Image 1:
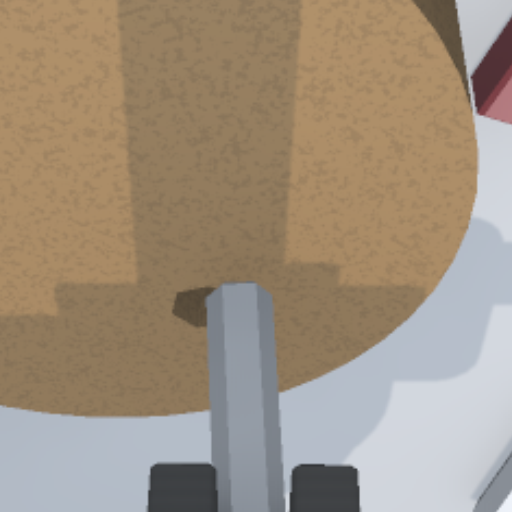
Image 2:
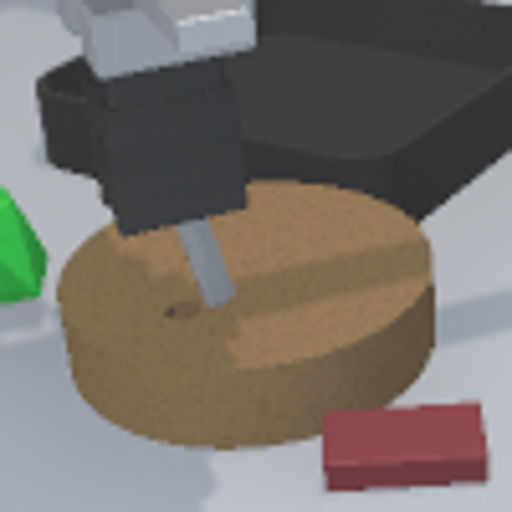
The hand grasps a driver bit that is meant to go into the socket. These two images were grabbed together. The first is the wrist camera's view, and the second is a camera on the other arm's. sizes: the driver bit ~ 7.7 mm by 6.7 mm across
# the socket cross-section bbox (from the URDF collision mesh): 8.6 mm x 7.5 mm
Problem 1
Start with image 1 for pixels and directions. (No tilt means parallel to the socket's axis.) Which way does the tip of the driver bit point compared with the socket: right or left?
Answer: Left

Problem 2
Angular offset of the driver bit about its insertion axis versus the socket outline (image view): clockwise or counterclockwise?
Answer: clockwise

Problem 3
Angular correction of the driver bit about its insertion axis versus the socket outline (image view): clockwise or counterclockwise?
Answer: counterclockwise

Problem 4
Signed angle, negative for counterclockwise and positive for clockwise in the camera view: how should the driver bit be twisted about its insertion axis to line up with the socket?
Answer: -18°

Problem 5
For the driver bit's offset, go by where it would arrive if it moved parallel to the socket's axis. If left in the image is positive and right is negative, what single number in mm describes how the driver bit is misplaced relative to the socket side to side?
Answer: -4 mm

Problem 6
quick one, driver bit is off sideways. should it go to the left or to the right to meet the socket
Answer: to the left

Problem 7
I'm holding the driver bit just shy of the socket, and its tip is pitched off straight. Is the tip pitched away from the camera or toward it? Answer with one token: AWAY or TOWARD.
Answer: TOWARD

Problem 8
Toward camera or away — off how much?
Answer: 8 mm toward the camera.
